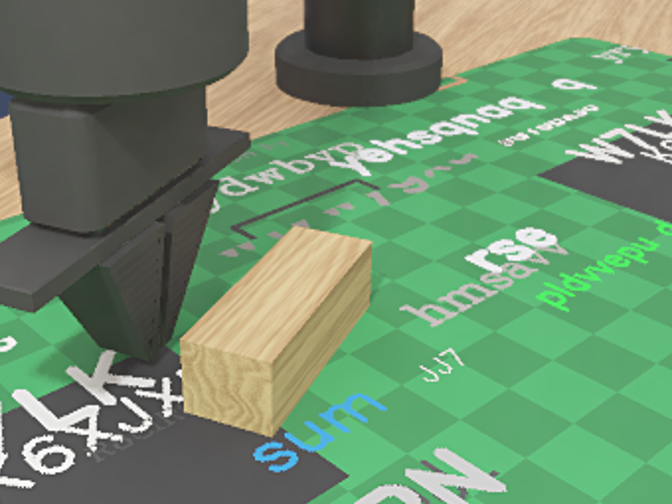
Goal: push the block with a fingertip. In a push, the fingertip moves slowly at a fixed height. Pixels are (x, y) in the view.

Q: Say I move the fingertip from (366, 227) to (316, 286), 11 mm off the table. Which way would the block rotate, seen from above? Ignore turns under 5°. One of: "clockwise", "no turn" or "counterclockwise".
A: no turn
